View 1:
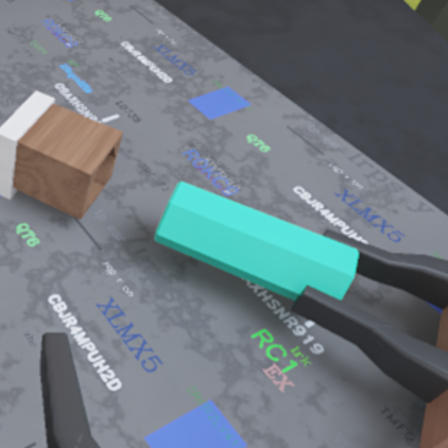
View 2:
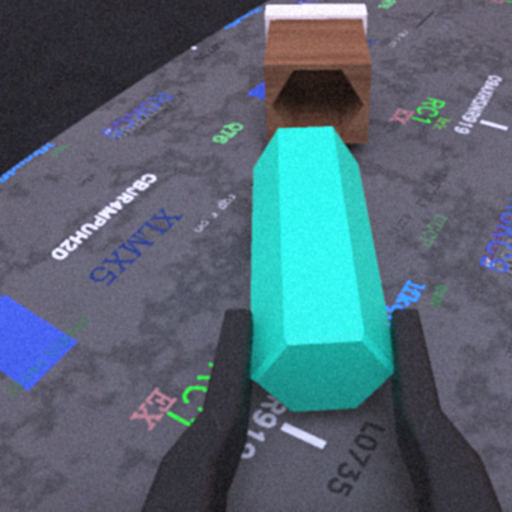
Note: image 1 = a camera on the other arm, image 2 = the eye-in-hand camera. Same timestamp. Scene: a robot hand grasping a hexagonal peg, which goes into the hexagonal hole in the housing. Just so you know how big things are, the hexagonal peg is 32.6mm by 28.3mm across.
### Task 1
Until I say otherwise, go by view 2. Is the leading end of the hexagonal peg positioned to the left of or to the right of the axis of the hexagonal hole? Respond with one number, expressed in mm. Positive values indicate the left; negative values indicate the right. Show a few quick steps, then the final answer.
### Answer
Tip at x=305, y=163, hexagonal hole at x=317, y=105
Gap along the axis ≈ 36.3 mm
Pushed straight in, it lands at x=305, y=105
Its miss has a component of 11.8 px to the left
Scale that way ≈ 2.78 px/mm
Offset = 11.8 / 2.78 = 4.2 mm
Answer: 4.2
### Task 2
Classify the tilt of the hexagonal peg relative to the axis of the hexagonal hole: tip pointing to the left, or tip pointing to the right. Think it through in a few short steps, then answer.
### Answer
Tip at x=305, y=163
50 mm back along its center line: x=315, y=278
If it were straight, that would be at x=305, y=279
The difference has a component of 9.9 px to the right
At about 3.96 px/mm, that's 9.9 / 3.96 = 2.5 mm
Its rear end leans asin(2.5 / 50) = 3° that way, so its tip points to the left
Answer: left
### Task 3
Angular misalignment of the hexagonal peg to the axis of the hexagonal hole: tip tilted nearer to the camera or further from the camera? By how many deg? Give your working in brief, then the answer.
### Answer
Tip at x=305, y=163
50 mm back along its center line: x=315, y=278
If it were straight, that would be at x=305, y=279
The difference has a component of 0.2 px further from the camera
At about 2.74 px/mm, that's 0.2 / 2.74 = 0.1 mm
Its rear end leans asin(0.1 / 50) = 0° that way
Answer: 0 degrees
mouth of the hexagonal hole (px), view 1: x=102, y=176
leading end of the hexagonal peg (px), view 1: x=166, y=211
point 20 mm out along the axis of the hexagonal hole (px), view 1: x=138, y=192
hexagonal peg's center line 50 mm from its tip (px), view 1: x=270, y=253
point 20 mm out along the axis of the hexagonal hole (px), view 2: x=318, y=135
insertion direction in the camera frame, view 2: [-0.02, -0.59, 0.81]
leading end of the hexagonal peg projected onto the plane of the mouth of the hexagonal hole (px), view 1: x=98, y=180
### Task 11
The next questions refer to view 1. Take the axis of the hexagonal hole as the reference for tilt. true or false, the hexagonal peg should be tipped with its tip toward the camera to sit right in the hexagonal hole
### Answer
false
